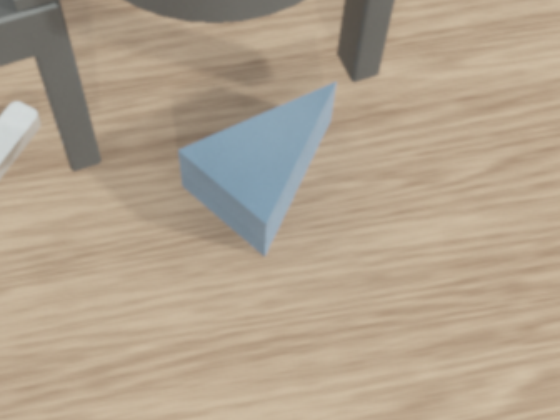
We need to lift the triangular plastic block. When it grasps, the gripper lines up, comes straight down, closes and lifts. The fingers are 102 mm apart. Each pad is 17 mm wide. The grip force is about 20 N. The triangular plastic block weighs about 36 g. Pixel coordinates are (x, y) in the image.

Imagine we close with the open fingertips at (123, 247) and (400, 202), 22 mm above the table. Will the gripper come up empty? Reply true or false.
true
